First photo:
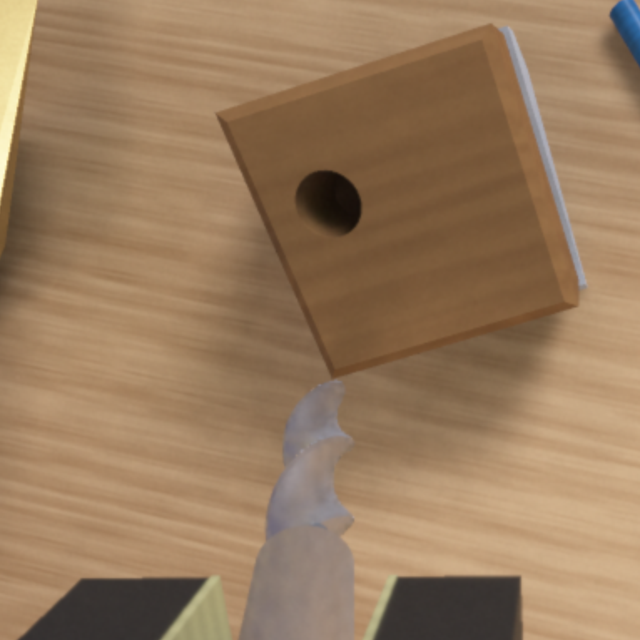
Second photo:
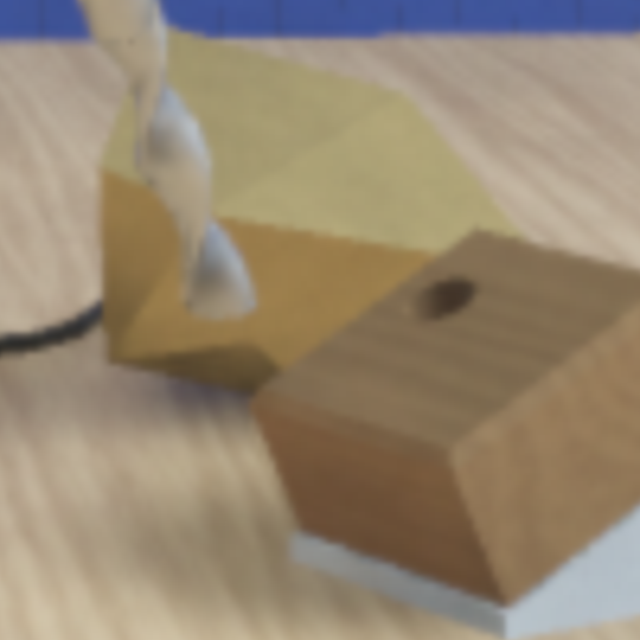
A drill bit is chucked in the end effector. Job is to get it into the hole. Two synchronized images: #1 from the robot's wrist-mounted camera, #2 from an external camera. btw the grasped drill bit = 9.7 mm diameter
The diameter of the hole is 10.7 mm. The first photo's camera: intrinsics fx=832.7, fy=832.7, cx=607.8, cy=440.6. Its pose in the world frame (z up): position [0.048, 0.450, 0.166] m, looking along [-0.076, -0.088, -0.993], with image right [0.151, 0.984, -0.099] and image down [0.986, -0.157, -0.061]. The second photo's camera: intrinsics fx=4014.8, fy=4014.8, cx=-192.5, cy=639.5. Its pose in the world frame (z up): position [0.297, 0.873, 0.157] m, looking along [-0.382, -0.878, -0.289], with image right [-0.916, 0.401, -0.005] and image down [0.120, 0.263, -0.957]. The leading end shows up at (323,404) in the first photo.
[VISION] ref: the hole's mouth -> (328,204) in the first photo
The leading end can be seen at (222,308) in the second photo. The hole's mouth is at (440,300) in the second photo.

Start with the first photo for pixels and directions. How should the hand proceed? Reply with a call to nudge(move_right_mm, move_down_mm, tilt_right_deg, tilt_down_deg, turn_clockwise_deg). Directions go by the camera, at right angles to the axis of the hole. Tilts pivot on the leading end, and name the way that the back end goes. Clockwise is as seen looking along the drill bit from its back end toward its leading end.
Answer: nudge(0.3, -29.1, -14, 0, 0)
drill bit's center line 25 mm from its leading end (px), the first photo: (316,466)
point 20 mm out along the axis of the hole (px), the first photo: (288,221)
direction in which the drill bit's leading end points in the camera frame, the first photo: [-0.27, -0.36, 0.89]
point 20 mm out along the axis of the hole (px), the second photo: (394,180)
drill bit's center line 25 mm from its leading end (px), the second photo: (176,173)
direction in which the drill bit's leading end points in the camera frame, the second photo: [0.32, 0.67, 0.67]
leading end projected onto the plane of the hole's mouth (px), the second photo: (259,396)
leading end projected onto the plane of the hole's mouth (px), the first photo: (347,375)
